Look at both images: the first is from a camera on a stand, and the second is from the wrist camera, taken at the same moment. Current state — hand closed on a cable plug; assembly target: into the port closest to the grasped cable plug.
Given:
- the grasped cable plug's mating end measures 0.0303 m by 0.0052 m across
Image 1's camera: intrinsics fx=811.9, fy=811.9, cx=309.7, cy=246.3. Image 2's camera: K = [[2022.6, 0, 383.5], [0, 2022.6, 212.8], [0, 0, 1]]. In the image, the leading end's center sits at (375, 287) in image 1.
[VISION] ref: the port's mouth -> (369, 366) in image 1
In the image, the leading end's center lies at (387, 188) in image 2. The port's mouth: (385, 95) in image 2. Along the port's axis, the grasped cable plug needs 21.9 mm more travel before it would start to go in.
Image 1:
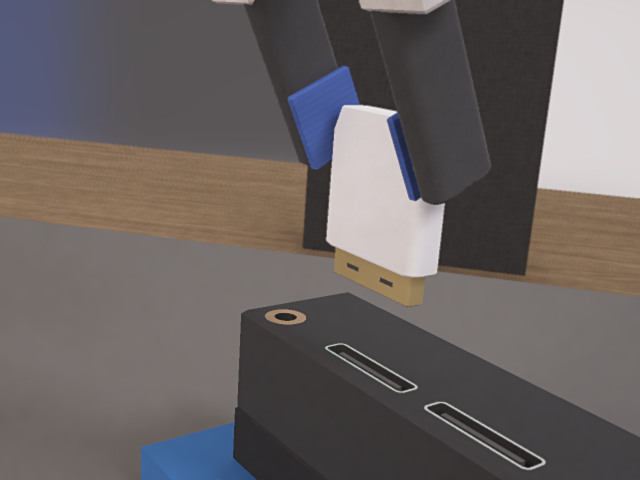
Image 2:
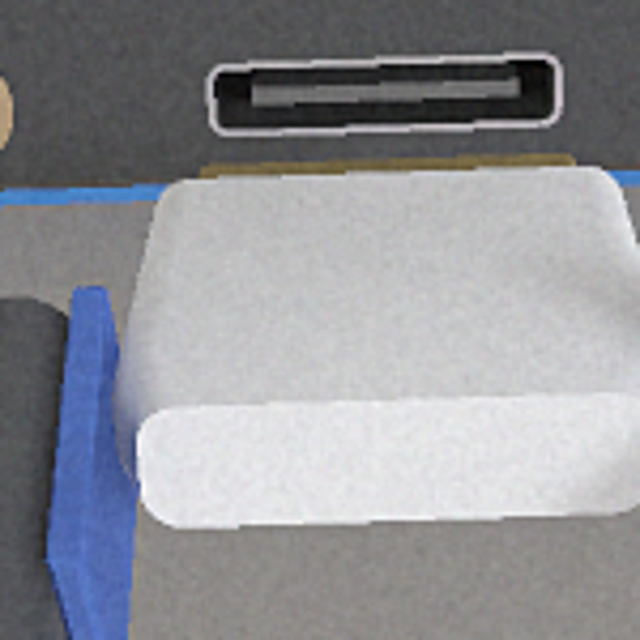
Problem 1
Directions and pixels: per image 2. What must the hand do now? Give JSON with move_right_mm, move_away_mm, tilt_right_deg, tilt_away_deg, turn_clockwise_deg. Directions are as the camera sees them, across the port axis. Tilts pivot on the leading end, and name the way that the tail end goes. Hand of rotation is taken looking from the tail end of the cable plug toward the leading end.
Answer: {"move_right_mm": 0.0, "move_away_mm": -0.1, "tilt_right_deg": 0, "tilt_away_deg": 0, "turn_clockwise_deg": 0}
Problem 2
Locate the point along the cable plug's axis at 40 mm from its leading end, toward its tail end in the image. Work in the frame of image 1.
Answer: (390, 130)
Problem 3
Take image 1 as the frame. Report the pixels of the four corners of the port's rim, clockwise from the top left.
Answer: (325, 347), (342, 343), (417, 387), (399, 392)
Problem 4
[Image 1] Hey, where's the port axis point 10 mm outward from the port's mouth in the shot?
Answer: (372, 330)
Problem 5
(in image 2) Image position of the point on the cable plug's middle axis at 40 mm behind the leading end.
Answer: (395, 429)
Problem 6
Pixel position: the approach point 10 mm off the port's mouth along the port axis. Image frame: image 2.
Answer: (386, 134)
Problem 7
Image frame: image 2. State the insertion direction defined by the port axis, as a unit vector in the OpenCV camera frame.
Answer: [-0.01, -0.39, 0.92]
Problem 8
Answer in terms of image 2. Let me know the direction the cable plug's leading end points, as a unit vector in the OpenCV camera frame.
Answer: [-0.01, -0.39, 0.92]
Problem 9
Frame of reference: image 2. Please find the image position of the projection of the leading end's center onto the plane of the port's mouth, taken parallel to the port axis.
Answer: (384, 96)
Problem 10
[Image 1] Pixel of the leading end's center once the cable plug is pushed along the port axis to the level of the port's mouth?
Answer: (368, 366)
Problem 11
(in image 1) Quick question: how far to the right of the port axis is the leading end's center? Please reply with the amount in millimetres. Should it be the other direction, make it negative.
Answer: -0.1
